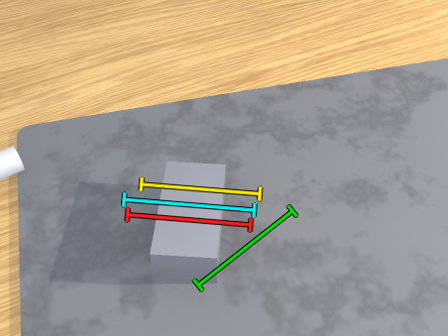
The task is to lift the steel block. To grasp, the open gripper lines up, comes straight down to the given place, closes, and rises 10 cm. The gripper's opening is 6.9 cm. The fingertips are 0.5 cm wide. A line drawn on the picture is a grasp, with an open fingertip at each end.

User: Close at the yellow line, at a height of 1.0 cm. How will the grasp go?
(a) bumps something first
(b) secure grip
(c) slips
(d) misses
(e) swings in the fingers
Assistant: b
